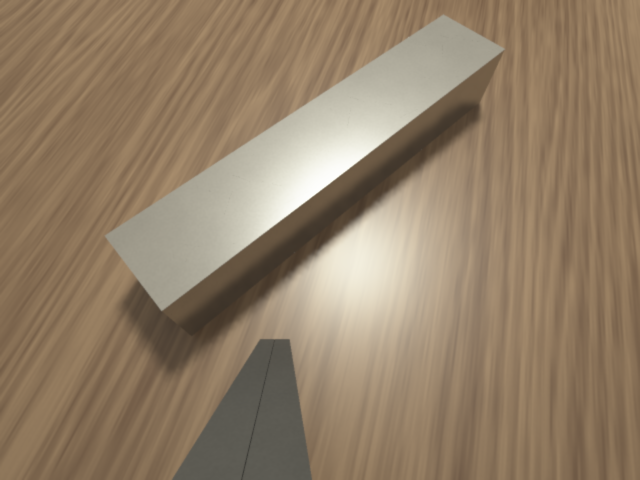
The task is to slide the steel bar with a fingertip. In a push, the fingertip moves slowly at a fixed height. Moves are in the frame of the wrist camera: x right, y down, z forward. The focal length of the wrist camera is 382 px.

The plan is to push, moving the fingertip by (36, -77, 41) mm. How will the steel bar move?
It slides along with almost no turn.

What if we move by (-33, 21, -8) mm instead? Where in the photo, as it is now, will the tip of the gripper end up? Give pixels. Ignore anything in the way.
(166, 422)
